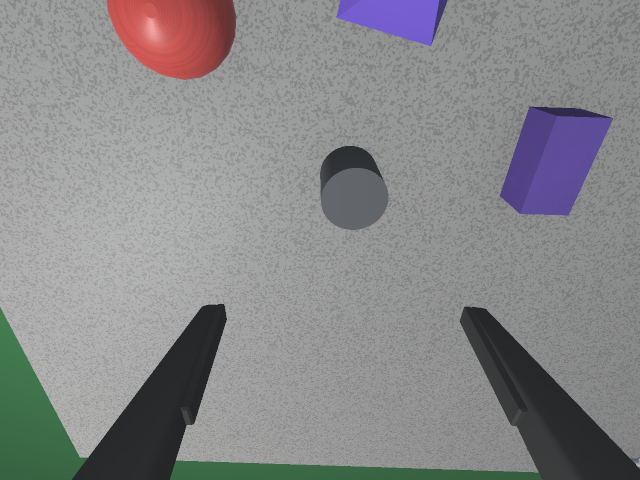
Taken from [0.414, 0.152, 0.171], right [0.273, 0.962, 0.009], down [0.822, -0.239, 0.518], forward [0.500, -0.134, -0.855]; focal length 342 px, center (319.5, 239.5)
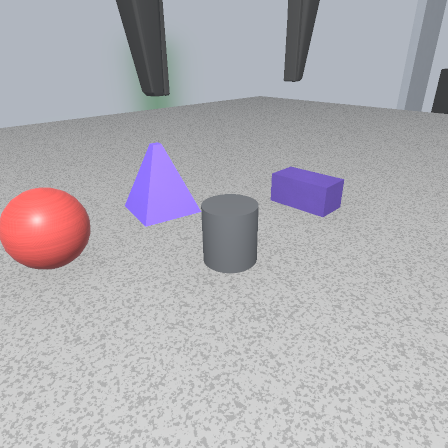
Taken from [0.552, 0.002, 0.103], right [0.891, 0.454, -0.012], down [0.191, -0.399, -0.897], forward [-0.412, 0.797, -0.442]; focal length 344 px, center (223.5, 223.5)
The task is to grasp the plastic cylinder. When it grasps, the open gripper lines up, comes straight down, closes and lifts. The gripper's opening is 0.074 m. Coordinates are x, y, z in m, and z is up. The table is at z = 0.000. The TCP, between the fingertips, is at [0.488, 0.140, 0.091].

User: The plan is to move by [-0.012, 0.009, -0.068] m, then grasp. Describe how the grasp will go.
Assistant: It's held firmly, and lifts cleanly.

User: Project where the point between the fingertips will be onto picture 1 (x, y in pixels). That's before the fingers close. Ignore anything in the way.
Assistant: [347, 187]

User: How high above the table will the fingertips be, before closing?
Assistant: 0.023 m

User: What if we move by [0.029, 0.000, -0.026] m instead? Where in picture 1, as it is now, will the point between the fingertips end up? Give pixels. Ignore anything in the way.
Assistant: [356, 319]

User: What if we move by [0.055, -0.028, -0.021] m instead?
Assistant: [309, 380]

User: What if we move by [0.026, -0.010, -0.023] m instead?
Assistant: [330, 323]
